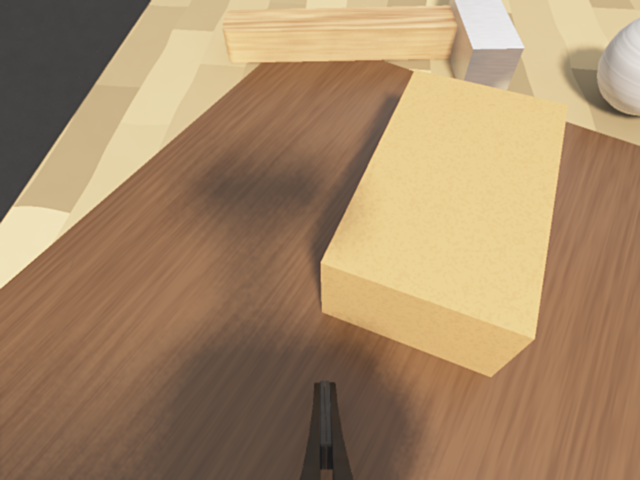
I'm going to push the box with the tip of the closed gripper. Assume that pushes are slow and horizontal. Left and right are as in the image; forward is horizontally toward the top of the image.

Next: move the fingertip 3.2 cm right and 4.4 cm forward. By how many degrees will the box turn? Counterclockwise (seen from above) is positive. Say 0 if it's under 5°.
0

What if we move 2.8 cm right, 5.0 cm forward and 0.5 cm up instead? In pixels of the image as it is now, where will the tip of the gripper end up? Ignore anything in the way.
(389, 269)
